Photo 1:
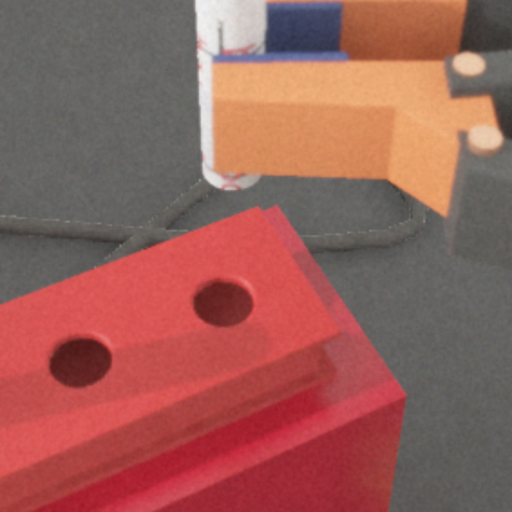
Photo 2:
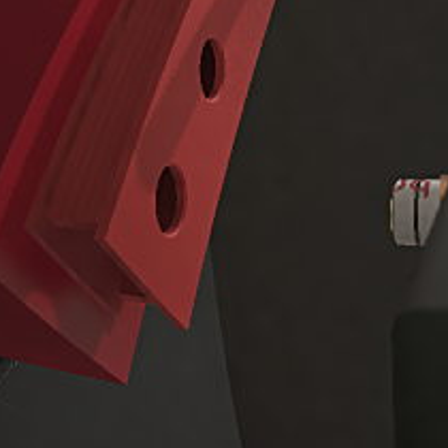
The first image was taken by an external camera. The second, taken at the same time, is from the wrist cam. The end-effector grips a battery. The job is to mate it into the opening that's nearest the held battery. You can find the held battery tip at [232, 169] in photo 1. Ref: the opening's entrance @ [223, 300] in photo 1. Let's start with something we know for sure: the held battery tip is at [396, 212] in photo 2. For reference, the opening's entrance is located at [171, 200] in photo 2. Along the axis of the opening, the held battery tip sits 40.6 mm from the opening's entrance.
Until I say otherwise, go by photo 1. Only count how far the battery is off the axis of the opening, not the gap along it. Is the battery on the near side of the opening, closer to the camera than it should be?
Yes
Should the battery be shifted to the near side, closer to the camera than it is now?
No
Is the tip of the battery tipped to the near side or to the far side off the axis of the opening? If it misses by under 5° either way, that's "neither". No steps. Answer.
neither
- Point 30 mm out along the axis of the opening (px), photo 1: [221, 200]
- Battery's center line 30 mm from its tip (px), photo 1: [231, 40]
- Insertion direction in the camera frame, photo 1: [0.00, 0.72, 0.69]
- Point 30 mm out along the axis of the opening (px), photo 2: [335, 211]
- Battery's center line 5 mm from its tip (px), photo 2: [427, 212]
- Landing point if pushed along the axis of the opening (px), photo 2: [164, 197]
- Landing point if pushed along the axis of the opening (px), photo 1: [234, 308]
